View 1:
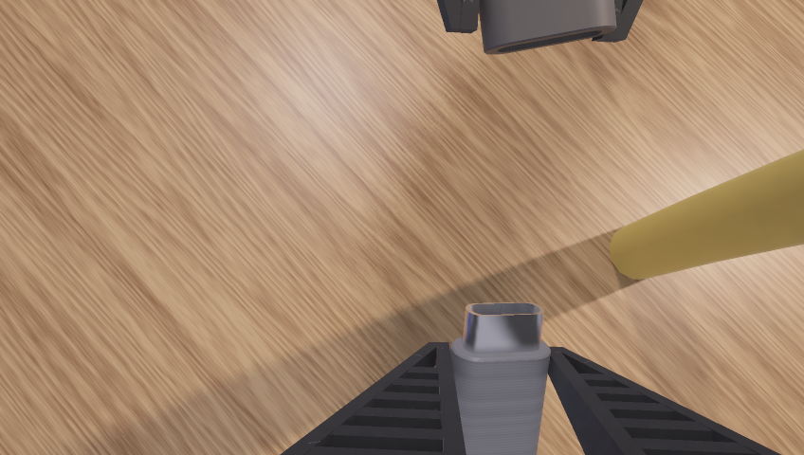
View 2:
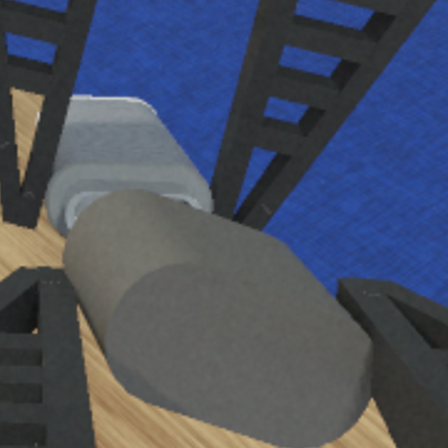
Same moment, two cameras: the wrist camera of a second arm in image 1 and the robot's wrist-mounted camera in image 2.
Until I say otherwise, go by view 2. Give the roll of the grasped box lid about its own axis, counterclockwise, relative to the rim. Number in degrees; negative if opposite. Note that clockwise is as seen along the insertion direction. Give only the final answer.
-21

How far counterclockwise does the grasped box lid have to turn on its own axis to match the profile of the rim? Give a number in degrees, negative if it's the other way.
21

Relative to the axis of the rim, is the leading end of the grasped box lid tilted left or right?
left

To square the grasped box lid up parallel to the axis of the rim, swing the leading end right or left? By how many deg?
10° right

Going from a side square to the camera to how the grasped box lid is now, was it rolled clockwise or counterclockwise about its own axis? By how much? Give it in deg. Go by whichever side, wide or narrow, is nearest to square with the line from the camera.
33° counterclockwise

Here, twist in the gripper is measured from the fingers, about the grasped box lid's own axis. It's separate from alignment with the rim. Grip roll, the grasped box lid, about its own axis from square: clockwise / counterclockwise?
clockwise

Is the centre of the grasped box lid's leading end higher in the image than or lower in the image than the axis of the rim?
higher

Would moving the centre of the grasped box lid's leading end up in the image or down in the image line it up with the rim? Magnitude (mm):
6 mm down

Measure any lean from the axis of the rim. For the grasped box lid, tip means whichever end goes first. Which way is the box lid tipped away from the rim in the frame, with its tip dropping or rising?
rising

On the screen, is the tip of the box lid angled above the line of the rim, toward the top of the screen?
Yes
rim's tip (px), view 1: (505, 308)
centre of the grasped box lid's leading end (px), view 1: (548, 41)
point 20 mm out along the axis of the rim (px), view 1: (514, 223)
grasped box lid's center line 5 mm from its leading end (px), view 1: (545, 14)
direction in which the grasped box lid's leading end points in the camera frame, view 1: [0.15, 0.98, 0.14]
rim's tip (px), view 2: (134, 217)
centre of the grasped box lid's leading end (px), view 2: (183, 272)
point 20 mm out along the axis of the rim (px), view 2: (148, 250)
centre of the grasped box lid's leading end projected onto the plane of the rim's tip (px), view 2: (134, 170)
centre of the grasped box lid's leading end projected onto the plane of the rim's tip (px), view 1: (516, 320)

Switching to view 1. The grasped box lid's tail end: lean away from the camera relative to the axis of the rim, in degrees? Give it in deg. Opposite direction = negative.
5

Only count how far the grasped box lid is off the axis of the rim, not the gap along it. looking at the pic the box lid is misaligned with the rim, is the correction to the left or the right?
to the left

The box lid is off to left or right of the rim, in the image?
Right
